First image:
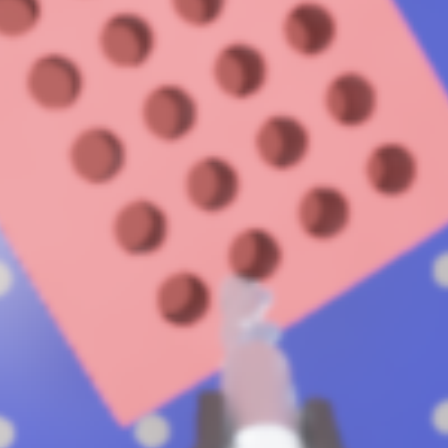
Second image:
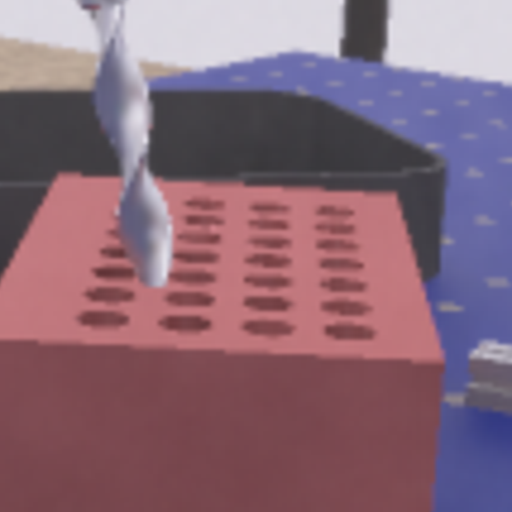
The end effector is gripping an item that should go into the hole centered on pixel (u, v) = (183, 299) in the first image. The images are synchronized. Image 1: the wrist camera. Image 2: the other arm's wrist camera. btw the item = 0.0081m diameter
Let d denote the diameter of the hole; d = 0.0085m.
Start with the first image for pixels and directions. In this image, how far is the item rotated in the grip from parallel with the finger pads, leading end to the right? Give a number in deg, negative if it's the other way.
0
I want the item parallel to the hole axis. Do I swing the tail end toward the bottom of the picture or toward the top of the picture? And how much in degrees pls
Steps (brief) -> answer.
Leading end at [245, 293]
50 mm back along its center line: [256, 388]
If it were straight, that would be at [330, 329]
The difference has a component of 57.9 px toward the bottom of the picture
At about 8.52 px/mm, that's 57.9 / 8.52 = 6.8 mm
Its tail end leans asin(6.8 / 50) = 8° that way, so its leading end points toward the top of the picture
So: up, 8°
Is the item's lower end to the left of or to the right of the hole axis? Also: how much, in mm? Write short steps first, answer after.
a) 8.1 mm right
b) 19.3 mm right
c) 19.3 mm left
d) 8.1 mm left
Leading end at [245, 293], hole at [183, 299]
Gap along the axis ≈ 7.4 mm
Pushed straight in, it lands at [236, 289]
Its miss has a component of 52.2 px to the right
Scale that way ≈ 6.48 px/mm
Offset = 52.2 / 6.48 = 8.1 mm
So: a
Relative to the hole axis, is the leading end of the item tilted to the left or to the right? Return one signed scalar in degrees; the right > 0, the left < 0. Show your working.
Leading end at [245, 293]
50 mm back along its center line: [256, 388]
If it were straight, that would be at [330, 329]
The difference has a component of 71.0 px to the left
At about 8.45 px/mm, that's 71.0 / 8.45 = 8.4 mm
Its tail end leans asin(8.4 / 50) = 10° that way, so its leading end points to the right
So: 10
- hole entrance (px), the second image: [102, 319]
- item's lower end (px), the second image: [153, 280]
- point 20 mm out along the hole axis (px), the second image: [108, 193]
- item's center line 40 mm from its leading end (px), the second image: [108, 24]
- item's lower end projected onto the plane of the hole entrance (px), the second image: [151, 327]
